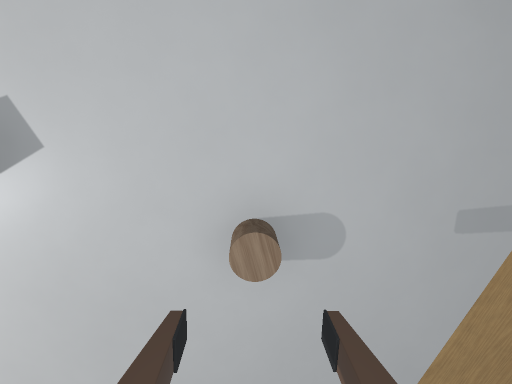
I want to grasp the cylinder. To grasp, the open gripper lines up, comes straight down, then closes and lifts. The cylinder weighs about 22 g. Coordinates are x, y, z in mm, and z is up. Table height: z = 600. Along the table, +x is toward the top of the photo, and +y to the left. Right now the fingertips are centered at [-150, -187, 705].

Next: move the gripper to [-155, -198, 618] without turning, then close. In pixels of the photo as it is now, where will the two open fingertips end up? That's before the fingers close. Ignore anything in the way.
[227, 252] and [306, 253]

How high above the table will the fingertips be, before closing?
18 mm

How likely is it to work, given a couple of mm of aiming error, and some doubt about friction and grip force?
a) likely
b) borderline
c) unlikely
a

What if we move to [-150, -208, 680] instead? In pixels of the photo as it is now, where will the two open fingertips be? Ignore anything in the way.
[237, 291] and [348, 292]

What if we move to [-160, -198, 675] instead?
[219, 304] and [326, 304]
